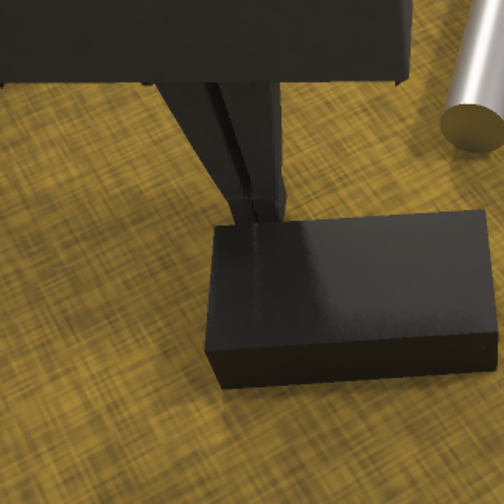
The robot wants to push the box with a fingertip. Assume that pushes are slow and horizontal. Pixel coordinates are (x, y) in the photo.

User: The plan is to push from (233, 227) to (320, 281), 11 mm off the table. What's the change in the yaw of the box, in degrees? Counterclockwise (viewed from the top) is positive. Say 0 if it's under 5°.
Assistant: 14
